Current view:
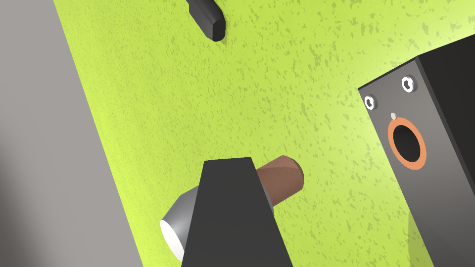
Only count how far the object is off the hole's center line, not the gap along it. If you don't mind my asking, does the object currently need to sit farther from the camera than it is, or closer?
closer
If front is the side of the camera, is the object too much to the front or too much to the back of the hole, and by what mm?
Too much to the back, 4 mm.
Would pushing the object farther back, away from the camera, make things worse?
Yes
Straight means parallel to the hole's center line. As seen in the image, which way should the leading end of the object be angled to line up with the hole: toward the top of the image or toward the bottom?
bottom
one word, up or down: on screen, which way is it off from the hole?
up
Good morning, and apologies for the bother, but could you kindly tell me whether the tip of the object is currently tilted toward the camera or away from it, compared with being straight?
Away
